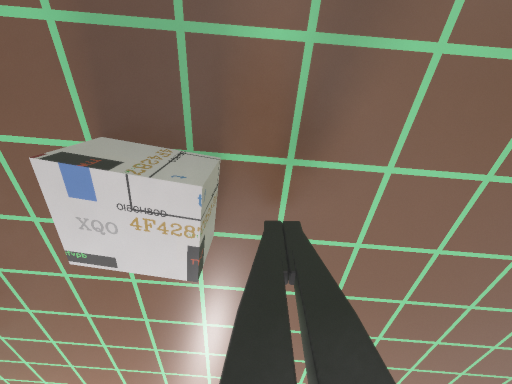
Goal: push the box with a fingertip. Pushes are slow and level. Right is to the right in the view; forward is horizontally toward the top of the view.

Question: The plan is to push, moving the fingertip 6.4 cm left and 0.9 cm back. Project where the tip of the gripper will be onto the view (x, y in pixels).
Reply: [166, 236]

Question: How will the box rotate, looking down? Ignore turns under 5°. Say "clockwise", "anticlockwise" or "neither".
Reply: clockwise

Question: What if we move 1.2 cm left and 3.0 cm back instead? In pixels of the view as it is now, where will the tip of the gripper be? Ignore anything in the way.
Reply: [259, 266]

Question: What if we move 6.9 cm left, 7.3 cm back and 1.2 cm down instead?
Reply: [184, 291]
